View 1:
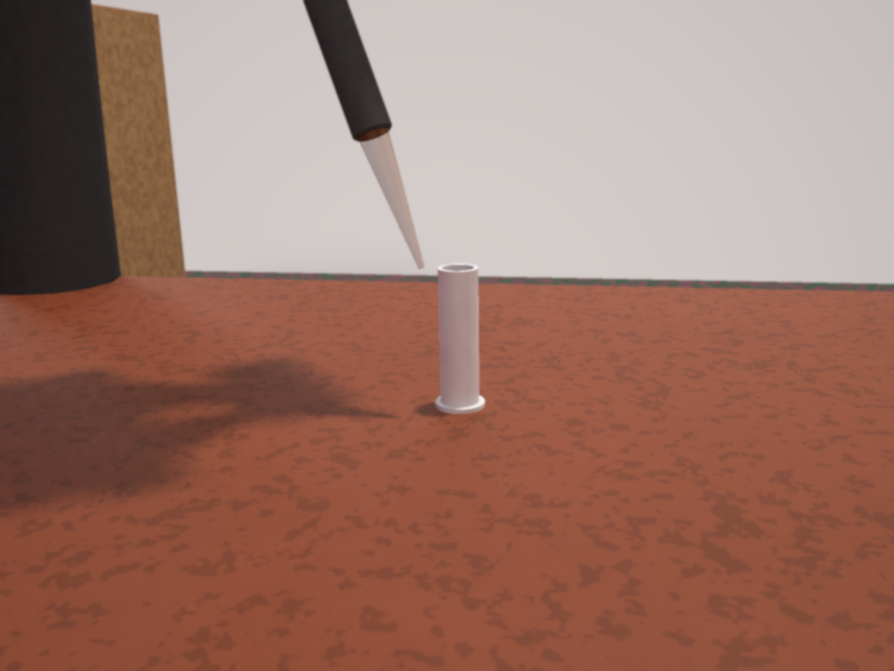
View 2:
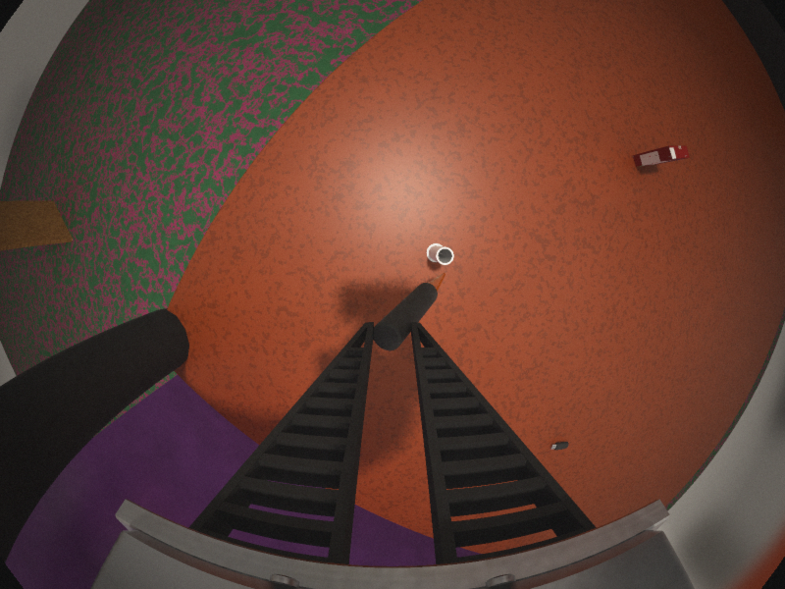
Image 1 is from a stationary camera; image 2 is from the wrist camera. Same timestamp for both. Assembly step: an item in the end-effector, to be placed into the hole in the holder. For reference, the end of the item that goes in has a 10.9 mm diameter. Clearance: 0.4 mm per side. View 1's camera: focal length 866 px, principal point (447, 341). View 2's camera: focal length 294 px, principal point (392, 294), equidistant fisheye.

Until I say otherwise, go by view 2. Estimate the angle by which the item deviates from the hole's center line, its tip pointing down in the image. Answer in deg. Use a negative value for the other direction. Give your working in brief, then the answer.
Tip at (444, 273)
50 mm back along its center line: (426, 293)
If it were straight, that would be at (458, 283)
The difference has a component of 11.3 px down in the image
At about 1.54 px/mm, that's 11.3 / 1.54 = 7.3 mm
Its rear end leans asin(7.3 / 50) = 8° that way, so its tip points up in the image
=> -8

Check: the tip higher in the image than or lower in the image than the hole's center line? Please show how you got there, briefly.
Tip at (444, 273), hole at (445, 255)
Gap along the axis ≈ 1.5 mm
Pushed straight in, it lands at (444, 273)
Its miss has a component of 17.8 px down in the image
Scale that way ≈ 1.24 px/mm
Offset = 17.8 / 1.24 = 14.4 mm
=> Lower

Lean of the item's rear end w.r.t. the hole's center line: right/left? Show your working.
Tip at (444, 273)
50 mm back along its center line: (426, 293)
If it were straight, that would be at (458, 283)
The difference has a component of 29.9 px left
At about 1.54 px/mm, that's 29.9 / 1.54 = 19.4 mm
Its rear end leans asin(19.4 / 50) = 23° that way, so its tip points right
=> Left
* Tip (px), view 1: (421, 268)
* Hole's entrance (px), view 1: (457, 267)
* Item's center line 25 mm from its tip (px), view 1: (397, 200)
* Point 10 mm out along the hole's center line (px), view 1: (457, 239)
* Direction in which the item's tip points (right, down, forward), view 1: [0.34, 0.94, 0.00]
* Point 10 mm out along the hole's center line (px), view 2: (447, 256)
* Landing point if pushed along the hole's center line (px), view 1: (421, 272)

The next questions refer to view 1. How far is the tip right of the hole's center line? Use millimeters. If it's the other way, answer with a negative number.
-12.7

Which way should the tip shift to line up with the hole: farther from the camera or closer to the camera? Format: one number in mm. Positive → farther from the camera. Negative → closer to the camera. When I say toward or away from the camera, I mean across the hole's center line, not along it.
6.6
